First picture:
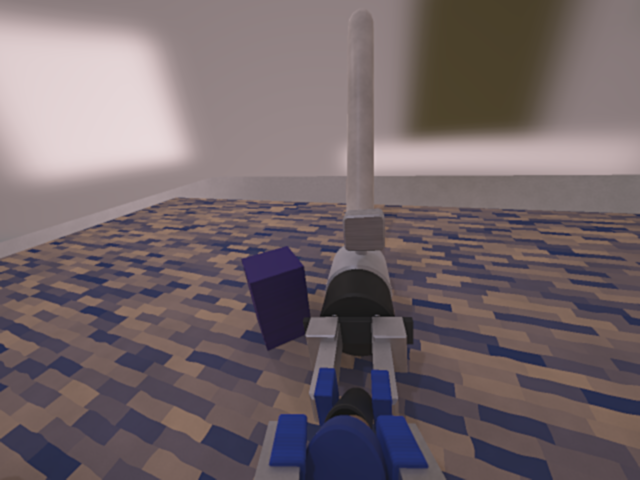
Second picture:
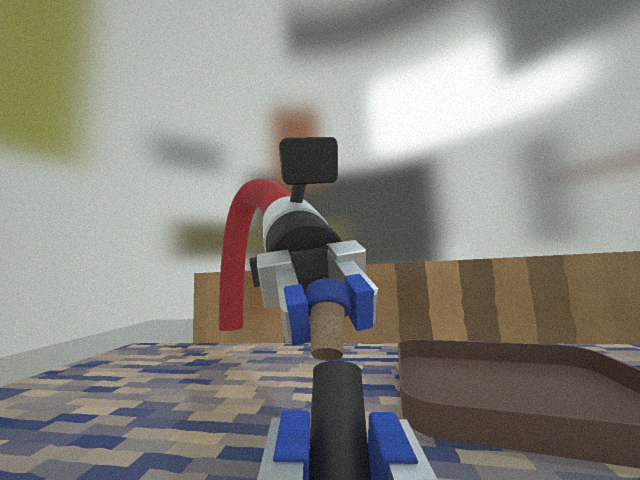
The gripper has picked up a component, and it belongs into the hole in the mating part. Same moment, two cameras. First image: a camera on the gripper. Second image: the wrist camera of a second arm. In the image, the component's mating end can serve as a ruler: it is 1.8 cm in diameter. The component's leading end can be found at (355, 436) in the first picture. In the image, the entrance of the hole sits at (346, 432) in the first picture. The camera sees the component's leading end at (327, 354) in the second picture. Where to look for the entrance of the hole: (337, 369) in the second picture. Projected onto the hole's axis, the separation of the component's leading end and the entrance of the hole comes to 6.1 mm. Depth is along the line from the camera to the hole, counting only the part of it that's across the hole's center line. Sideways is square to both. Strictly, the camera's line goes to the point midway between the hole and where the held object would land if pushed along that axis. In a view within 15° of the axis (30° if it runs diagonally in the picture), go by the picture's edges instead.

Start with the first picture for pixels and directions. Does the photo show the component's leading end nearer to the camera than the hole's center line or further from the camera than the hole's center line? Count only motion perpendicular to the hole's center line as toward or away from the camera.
nearer
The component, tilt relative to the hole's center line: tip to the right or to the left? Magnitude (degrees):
0°
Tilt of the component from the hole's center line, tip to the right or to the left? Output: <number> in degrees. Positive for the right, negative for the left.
0
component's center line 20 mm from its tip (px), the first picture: (348, 455)
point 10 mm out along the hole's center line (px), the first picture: (343, 440)
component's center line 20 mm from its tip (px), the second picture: (327, 315)
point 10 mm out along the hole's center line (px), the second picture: (336, 347)
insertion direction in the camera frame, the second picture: [-0.03, 0.68, -0.73]
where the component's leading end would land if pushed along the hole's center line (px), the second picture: (326, 368)
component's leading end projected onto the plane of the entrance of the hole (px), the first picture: (356, 431)
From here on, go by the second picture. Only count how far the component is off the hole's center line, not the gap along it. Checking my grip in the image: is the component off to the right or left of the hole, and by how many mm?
Left, 4.5 mm
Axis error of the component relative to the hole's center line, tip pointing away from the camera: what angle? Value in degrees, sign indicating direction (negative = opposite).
0
